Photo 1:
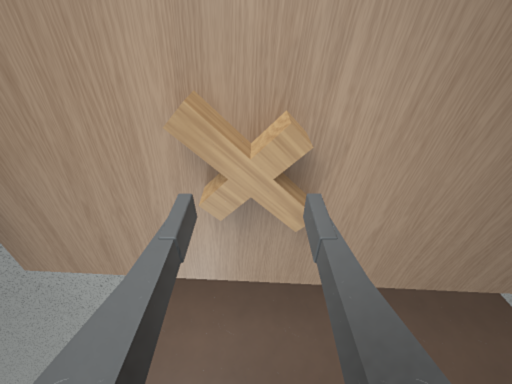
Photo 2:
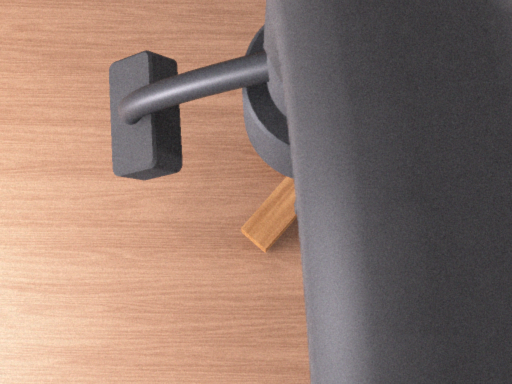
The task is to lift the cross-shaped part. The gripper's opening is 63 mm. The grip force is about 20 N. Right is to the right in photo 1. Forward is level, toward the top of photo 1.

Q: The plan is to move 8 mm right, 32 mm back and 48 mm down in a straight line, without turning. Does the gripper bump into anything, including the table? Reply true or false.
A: true
